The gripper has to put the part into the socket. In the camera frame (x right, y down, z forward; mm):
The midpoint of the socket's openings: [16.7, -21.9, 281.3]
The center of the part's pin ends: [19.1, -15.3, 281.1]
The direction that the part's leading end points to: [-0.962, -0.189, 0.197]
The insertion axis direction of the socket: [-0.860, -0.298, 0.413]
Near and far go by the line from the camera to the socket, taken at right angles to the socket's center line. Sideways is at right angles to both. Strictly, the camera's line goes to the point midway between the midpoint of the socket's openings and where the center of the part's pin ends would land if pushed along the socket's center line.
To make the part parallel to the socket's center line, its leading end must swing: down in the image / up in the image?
up
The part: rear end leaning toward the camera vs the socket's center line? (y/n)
no
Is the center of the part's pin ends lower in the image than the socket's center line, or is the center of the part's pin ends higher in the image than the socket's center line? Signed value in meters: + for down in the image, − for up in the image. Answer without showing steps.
+0.0057
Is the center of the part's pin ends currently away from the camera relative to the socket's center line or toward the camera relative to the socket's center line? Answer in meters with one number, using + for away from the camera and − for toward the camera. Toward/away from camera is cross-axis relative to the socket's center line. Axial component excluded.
+0.0011
